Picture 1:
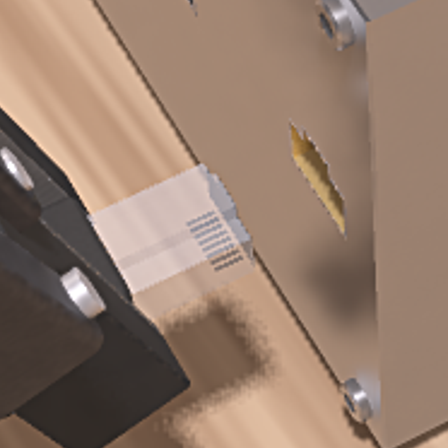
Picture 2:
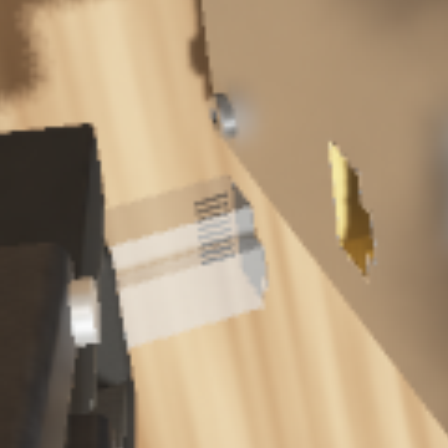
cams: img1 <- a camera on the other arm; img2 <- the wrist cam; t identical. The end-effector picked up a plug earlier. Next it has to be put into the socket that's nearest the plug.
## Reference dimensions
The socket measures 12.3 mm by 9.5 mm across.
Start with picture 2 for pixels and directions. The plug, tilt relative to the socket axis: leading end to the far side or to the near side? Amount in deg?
0.1° to the far side
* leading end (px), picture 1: [230, 216]
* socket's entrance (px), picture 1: [317, 177]
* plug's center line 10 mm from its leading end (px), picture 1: [149, 254]
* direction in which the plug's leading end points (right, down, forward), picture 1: [0.87, -0.41, 0.27]
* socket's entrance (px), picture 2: [348, 210]
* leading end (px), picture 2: [247, 239]
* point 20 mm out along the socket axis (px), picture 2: [160, 266]
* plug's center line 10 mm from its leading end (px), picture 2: [151, 268]
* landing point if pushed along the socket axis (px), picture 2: [349, 209]
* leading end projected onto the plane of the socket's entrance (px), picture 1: [316, 175]
